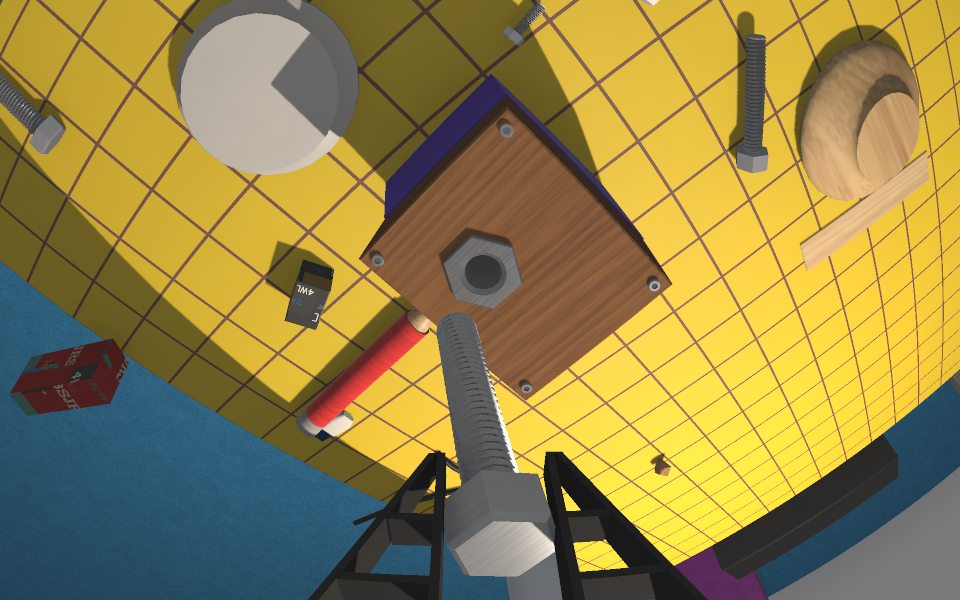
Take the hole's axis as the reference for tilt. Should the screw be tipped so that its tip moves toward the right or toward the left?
Its tip should move toward the right.

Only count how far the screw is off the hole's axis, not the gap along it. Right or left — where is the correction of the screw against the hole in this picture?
Right

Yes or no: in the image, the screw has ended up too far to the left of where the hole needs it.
Yes
